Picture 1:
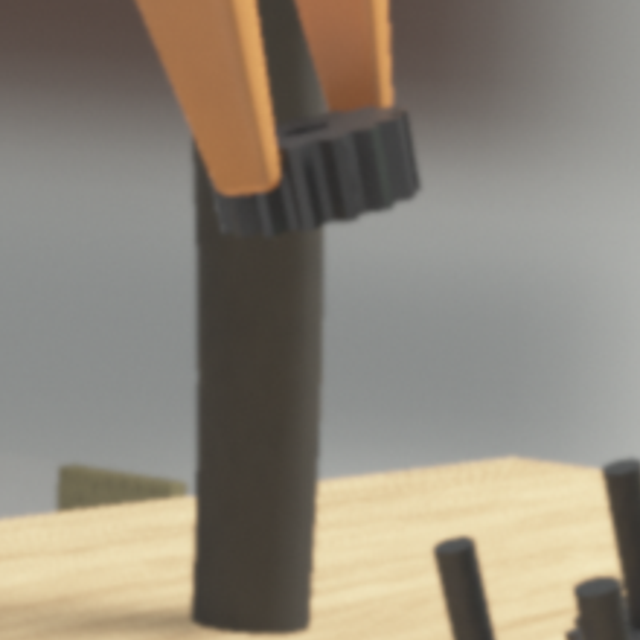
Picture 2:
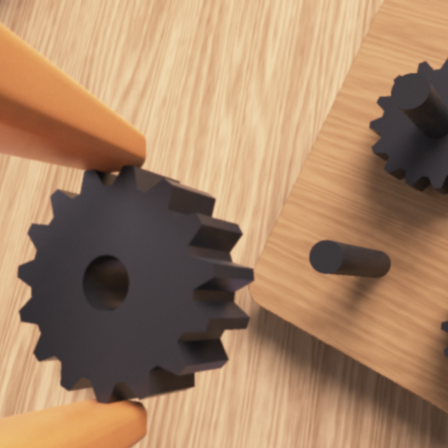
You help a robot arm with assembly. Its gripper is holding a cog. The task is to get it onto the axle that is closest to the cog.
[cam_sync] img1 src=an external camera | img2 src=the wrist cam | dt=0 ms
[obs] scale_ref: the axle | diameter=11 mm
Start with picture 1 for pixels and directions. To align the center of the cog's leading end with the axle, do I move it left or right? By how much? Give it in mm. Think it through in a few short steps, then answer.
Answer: Leading end at x=321, y=209, axle at x=453, y=544
Gap along the axis ≈ 88.2 mm
Pushed straight on, it lands at x=402, y=561
Its miss has a component of 53.4 px left
Scale that way ≈ 4.05 px/mm
Offset = 53.4 / 4.05 = 13.2 mm
So: 13.2 mm right
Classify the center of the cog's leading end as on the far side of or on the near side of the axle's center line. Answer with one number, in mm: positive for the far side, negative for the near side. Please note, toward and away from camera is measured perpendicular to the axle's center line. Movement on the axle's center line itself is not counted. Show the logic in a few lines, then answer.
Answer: Picture 1: leading end at x=321, y=209, axle at x=453, y=544
Picture 2: leading end at x=153, y=286, axle at x=325, y=256
Let g be the gap along the axis, d the offset away from picture 1's camera, and s the offset to the right in picture 1
s ≈ -13.2 mm
In picture 1 it looks 81.5 mm out along the axis: 0.94 g + 0.34 d = 81.5
In picture 2 it looks 11.6 mm across the axis (down is positive): -0.76 d - 0.65 s = 11.6
Solving: g = 88.1 mm, d = -4.0 mm
So: -4.0
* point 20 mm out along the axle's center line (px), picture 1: x=436, y=469
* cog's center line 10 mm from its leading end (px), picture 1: x=312, y=166
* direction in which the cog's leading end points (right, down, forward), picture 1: [0.20, 0.90, 0.39]
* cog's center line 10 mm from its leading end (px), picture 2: x=128, y=284
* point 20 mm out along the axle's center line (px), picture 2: x=304, y=253
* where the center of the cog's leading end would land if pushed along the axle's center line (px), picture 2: x=297, y=288
